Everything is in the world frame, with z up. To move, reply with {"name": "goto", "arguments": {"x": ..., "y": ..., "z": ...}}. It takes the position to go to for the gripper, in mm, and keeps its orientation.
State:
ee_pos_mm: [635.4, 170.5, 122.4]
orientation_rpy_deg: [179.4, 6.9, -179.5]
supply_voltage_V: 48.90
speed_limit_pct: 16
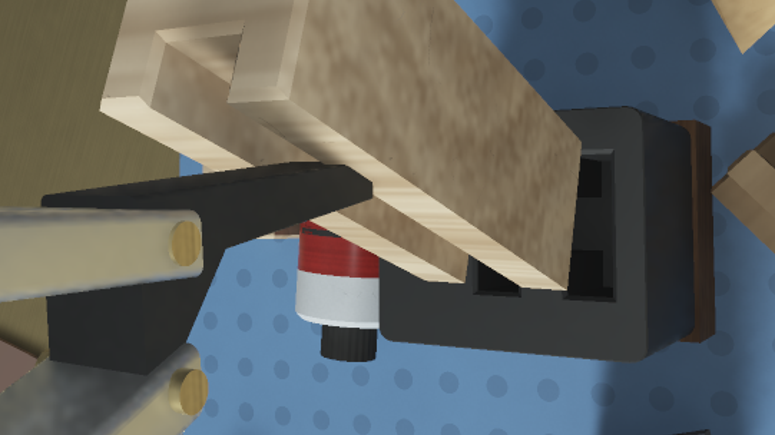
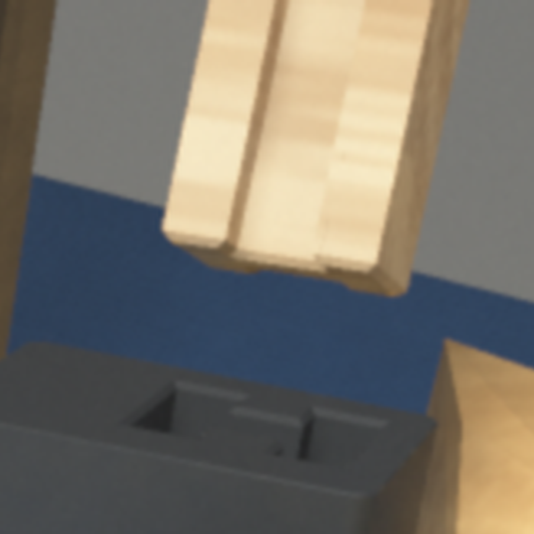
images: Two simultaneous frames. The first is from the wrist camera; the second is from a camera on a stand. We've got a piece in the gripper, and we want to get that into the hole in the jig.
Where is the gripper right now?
[635.4, 170.5, 122.4]
